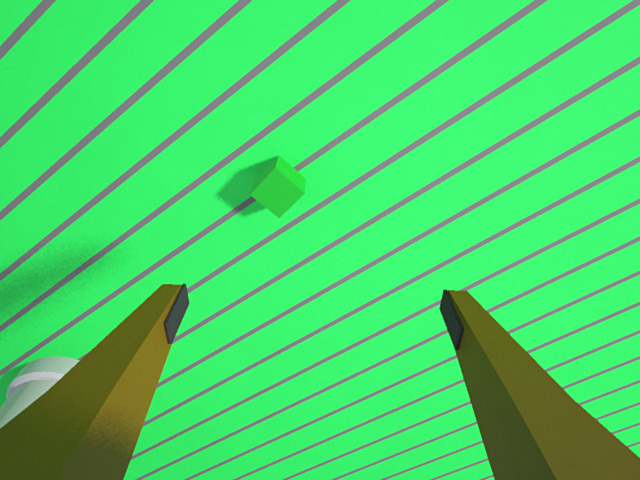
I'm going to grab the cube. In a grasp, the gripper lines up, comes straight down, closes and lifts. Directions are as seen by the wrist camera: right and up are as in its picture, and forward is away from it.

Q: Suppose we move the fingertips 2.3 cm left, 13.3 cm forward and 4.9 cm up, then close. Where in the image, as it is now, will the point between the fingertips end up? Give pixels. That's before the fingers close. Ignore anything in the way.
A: (281, 190)

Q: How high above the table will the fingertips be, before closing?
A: 1.6 cm

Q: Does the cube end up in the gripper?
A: Yes.
